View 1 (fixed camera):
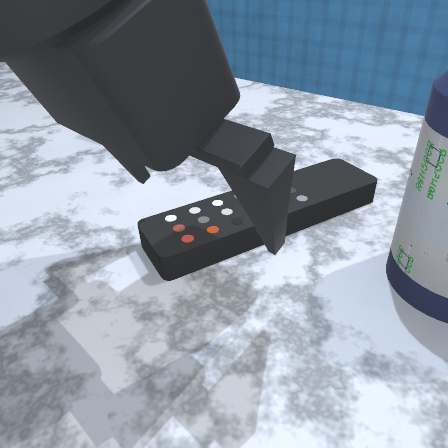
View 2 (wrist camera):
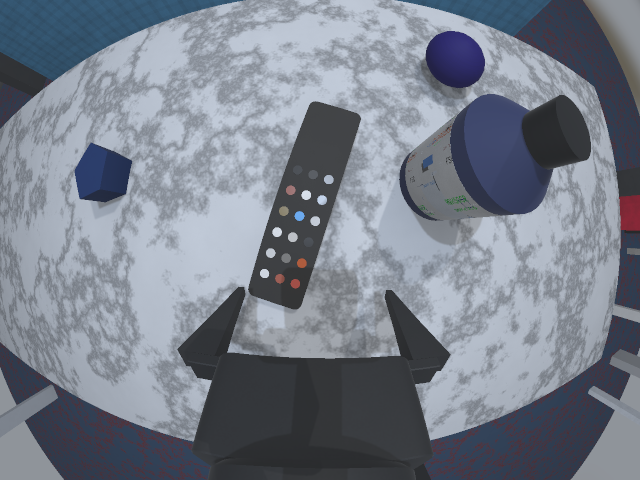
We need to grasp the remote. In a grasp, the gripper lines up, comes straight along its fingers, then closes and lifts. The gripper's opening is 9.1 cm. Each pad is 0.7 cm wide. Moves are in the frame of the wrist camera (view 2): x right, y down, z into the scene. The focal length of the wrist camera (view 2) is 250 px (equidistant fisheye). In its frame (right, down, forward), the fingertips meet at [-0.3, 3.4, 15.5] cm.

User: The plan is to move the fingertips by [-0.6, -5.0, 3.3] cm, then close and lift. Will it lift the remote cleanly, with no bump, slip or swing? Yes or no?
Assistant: Yes

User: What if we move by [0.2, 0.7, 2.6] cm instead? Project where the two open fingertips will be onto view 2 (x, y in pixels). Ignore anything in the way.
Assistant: [258, 293] and [379, 295]

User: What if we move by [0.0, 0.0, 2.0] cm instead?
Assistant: [252, 285] and [378, 287]

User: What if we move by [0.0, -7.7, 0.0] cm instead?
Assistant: [245, 171] and [384, 174]

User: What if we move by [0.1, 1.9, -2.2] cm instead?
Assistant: [236, 330] and [394, 333]

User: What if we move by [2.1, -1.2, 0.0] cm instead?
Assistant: [276, 272] and [416, 273]

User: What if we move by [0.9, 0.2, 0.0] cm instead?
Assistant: [257, 293] and [397, 295]

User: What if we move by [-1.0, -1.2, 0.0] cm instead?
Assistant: [229, 271] and [370, 274]
